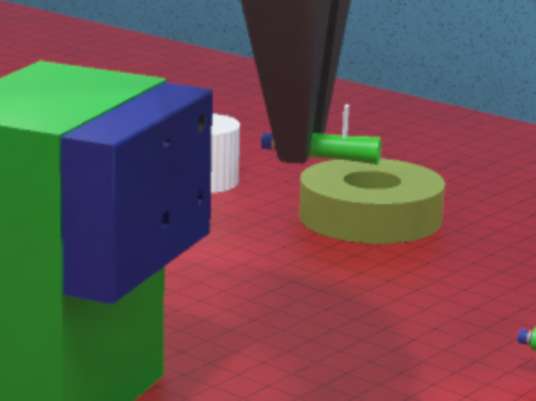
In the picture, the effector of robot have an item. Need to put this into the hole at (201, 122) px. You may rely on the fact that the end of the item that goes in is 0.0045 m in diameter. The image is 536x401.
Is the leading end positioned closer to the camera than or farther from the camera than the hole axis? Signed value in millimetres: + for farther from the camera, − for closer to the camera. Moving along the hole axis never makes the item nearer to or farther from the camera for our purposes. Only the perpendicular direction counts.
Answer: -20
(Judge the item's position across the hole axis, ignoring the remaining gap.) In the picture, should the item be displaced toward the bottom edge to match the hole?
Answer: No
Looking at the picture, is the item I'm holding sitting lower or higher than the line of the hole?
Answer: lower
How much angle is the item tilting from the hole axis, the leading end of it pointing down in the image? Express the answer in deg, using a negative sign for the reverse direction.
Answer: +3
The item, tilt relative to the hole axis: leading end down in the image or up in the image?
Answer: down
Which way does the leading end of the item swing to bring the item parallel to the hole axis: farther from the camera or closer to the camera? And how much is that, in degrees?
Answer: farther, 10 deg
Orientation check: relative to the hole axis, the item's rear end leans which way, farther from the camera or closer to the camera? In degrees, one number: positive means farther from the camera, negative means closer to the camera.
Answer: +10
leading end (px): (262, 140)
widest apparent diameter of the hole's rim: 18 px
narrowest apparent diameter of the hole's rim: 7 px
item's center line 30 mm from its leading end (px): (373, 150)
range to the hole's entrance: 48.1 cm
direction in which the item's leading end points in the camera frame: [-0.96, -0.10, 0.26]
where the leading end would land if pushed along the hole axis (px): (171, 126)
